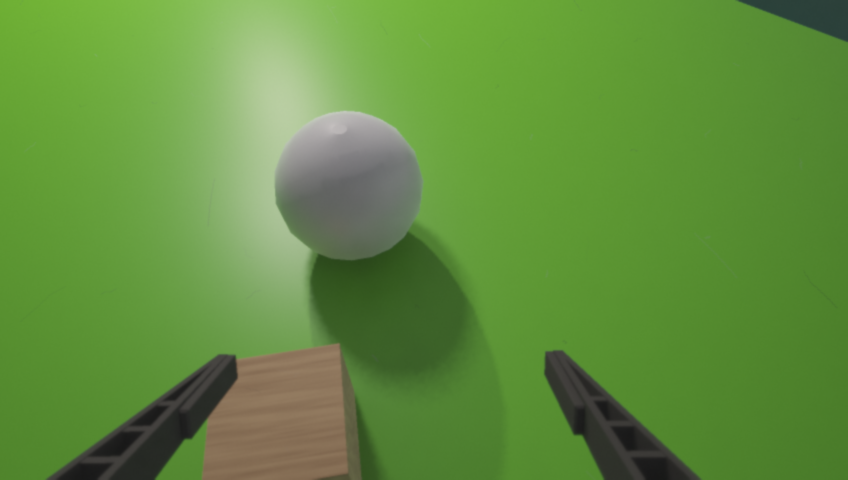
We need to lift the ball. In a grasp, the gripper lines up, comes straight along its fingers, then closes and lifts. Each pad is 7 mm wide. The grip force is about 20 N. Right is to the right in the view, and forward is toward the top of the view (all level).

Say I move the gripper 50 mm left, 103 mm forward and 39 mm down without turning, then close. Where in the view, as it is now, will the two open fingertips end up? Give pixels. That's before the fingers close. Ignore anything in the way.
(204, 188) and (383, 186)

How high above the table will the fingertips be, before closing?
41 mm

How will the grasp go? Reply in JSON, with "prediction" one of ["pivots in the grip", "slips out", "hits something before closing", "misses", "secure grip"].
{"prediction": "hits something before closing"}

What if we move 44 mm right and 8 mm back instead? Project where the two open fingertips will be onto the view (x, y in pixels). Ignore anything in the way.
(404, 396) and (724, 392)

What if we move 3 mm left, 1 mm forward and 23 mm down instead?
(252, 395) and (521, 392)
